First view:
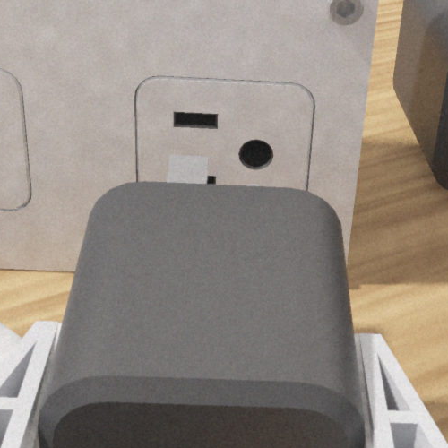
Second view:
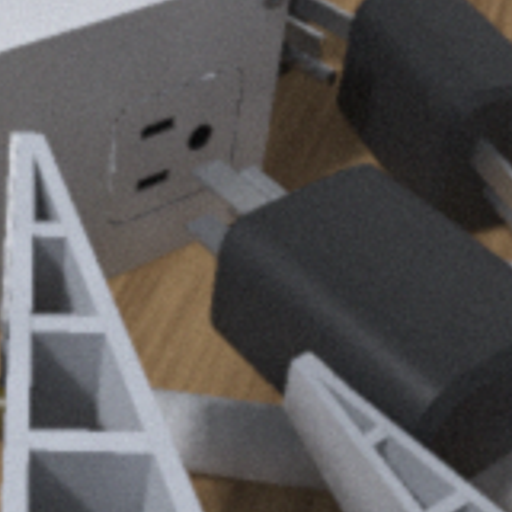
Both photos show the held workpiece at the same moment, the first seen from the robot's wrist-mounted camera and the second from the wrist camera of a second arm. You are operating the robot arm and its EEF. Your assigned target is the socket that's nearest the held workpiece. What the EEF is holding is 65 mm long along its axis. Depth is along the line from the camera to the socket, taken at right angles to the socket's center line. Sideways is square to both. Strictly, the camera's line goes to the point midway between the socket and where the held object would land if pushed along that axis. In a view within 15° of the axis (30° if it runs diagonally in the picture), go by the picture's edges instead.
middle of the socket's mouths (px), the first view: [223, 153]
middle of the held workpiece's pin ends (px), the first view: [219, 192]
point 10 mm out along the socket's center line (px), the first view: [221, 181]
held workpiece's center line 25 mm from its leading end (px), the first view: [214, 279]
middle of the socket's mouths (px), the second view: [176, 146]
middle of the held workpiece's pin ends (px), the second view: [221, 184]
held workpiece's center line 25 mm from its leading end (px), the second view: [314, 263]
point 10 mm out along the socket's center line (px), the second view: [208, 174]
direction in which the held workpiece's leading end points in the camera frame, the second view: [-0.56, -0.46, 0.68]
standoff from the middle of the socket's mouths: 13.9 mm
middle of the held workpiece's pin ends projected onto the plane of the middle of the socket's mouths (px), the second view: [175, 145]
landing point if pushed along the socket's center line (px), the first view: [222, 152]
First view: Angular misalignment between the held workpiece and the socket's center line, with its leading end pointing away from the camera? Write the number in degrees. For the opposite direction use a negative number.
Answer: 0
